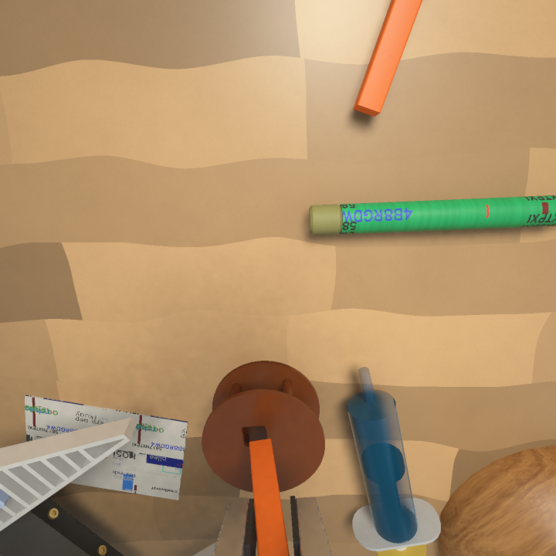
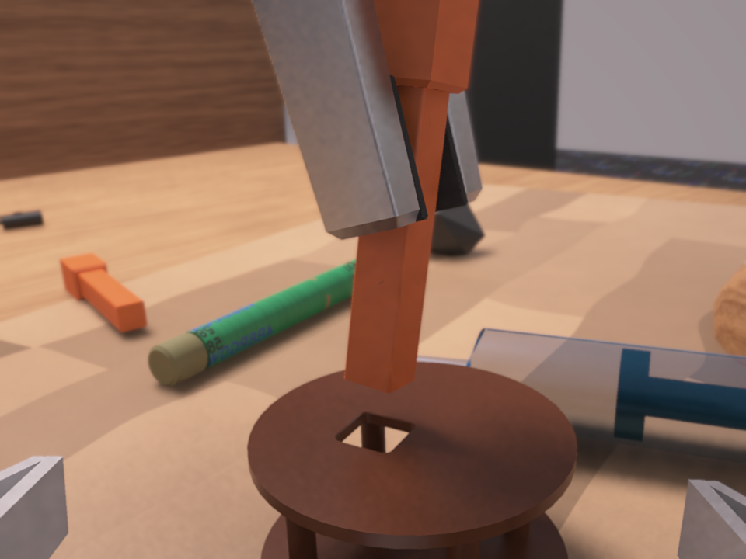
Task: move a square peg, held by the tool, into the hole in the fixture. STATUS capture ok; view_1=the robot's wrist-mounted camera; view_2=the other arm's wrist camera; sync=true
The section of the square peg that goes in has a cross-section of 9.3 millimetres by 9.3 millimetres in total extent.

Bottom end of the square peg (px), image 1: [261, 448]
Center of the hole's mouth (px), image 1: [254, 436]
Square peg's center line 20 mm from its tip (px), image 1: [266, 491]
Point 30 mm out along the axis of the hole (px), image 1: [248, 495]
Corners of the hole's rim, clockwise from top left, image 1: [241, 427], [265, 425], [268, 445], [244, 447]
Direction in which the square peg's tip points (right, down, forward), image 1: [-0.13, -0.35, 0.93]
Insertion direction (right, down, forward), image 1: [0.03, -0.30, 0.95]
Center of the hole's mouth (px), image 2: [375, 431]
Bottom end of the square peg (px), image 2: [379, 378]
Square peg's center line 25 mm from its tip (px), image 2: [395, 236]
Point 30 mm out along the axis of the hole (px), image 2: [368, 263]
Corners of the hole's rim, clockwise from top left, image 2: [332, 438], [364, 410], [416, 424], [387, 453]
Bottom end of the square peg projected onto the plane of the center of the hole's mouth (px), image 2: [381, 421]
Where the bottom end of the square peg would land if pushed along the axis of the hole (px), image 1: [262, 434]

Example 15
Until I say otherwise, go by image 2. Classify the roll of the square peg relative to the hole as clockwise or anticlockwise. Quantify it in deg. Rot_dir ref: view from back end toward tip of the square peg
2 degrees clockwise

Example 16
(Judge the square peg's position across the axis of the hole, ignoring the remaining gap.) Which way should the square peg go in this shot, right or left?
It should go left.

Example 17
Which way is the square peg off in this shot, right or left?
It's off to the right.

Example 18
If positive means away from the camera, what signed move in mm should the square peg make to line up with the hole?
-3 mm

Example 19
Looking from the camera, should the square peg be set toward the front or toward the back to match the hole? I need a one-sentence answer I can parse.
It should be set toward the front.

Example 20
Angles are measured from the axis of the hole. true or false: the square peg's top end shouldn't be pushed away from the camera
true

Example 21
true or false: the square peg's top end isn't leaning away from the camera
false

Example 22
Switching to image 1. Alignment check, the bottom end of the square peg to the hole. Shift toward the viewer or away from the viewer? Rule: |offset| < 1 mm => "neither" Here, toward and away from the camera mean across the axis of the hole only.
Away

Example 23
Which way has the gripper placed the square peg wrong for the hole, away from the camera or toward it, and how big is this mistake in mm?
Toward the camera, 1 mm.
